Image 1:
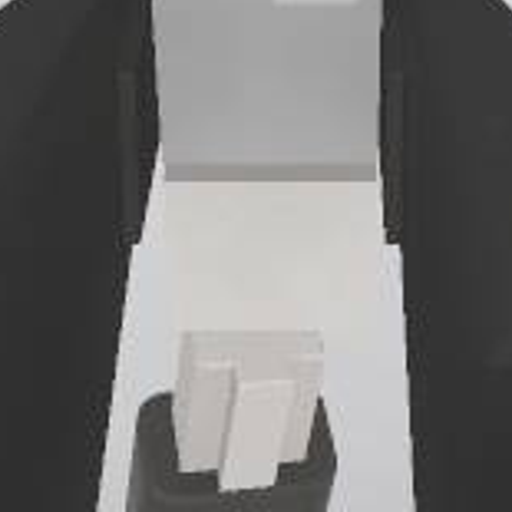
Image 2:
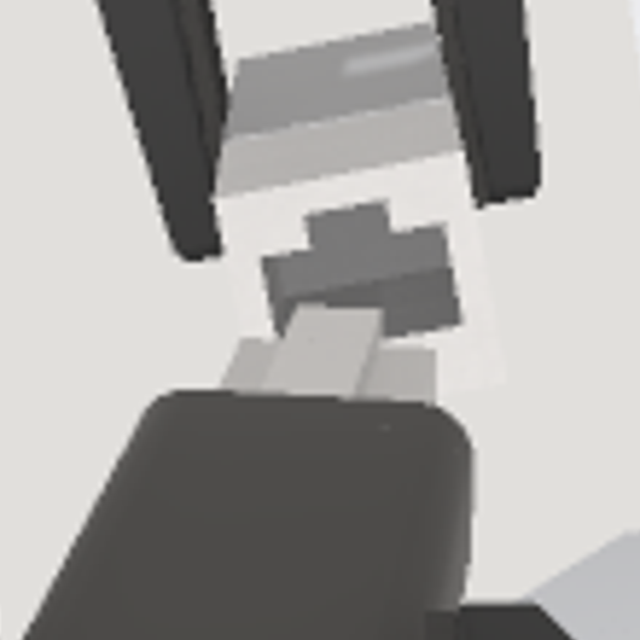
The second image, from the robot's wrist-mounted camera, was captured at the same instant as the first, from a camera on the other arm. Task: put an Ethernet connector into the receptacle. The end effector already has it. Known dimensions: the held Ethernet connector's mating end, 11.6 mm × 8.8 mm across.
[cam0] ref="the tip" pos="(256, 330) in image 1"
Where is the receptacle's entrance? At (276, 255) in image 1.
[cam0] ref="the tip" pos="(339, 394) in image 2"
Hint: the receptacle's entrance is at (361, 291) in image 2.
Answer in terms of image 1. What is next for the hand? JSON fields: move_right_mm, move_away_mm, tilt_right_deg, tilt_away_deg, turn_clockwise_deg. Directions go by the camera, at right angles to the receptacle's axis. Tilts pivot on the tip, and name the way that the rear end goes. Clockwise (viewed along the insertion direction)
{"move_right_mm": 1.9, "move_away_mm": -2.7, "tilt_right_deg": 8, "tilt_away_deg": -2, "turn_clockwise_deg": -12}
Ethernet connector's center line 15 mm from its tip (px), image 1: (237, 436)
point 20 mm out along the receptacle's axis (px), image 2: (366, 385)
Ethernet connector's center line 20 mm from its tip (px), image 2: (291, 529)
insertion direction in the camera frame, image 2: [0.02, -0.22, 0.97]
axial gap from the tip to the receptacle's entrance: 12.1 mm
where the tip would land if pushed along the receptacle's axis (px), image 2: (338, 336)
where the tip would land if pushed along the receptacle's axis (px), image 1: (253, 231)
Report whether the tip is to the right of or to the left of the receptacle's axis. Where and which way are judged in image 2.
left
